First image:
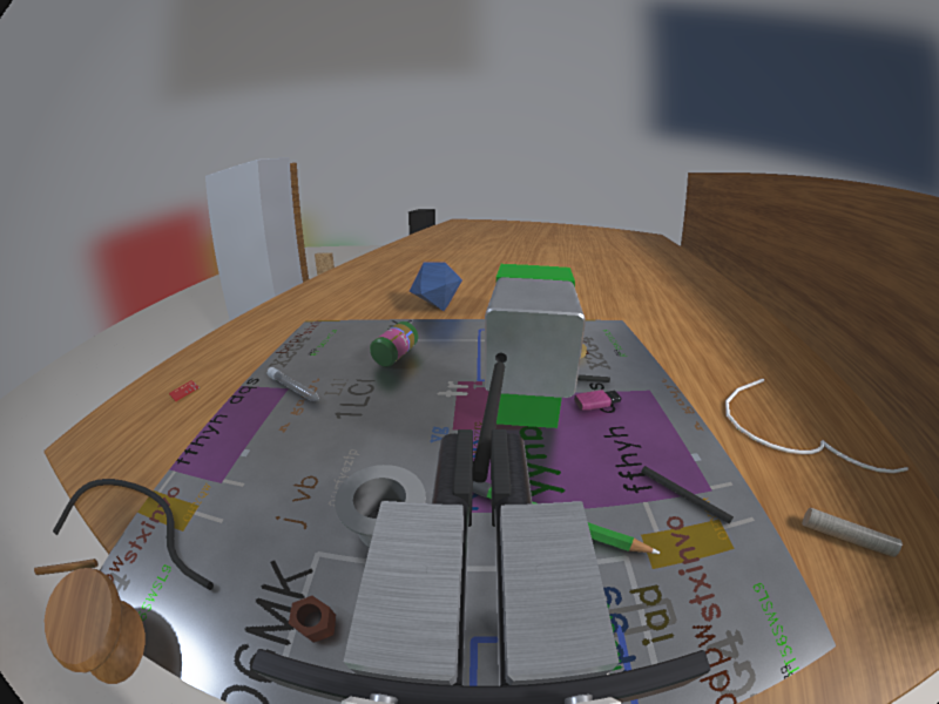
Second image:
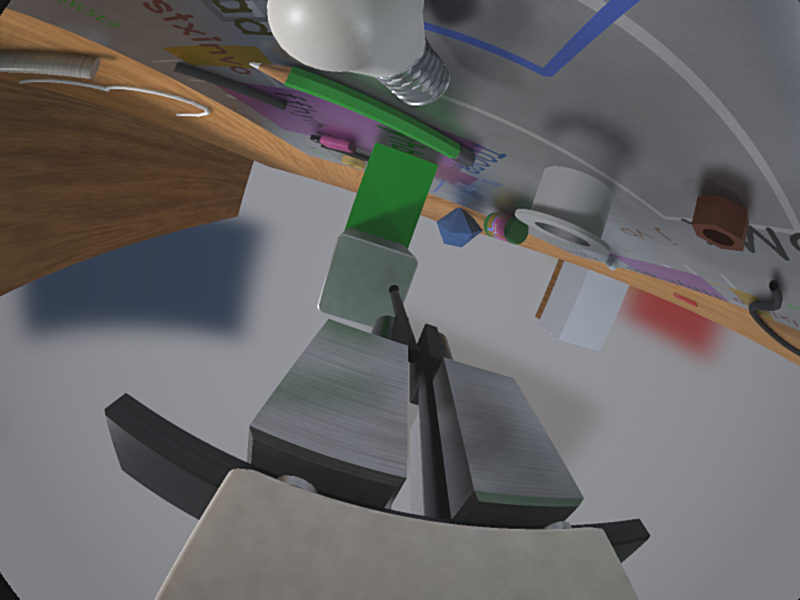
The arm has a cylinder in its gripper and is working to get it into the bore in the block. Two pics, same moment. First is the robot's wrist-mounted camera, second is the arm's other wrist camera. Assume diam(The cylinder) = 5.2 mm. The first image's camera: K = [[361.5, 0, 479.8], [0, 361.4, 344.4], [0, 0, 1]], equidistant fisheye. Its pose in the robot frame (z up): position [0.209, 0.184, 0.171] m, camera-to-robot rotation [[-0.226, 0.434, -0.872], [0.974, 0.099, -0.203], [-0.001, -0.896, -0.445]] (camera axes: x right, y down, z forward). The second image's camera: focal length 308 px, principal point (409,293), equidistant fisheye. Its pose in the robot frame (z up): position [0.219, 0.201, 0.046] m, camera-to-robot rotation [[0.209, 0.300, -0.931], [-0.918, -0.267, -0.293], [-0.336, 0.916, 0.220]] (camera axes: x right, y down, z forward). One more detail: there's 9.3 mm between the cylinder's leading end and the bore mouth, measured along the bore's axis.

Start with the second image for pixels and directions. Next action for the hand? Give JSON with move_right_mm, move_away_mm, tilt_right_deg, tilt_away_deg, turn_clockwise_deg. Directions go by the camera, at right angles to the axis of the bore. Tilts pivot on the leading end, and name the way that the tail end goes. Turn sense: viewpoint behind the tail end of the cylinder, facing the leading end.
{"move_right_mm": 0.3, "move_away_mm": -0.2, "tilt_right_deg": 0, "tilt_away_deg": 0, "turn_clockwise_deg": 0}
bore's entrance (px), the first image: (501,358)
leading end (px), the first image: (499,366)
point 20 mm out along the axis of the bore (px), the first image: (497,379)
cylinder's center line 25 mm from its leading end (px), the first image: (494,396)
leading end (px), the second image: (395,295)
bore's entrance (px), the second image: (394,290)
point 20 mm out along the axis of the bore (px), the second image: (397,300)
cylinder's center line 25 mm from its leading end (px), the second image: (399,310)
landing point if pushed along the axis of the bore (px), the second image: (393,290)
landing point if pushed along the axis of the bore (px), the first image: (501,357)
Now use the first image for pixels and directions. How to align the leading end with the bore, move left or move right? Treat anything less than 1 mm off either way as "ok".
ok
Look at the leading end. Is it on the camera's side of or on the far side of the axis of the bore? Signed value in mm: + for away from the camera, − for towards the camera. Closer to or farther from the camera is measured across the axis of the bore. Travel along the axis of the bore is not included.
-0.4
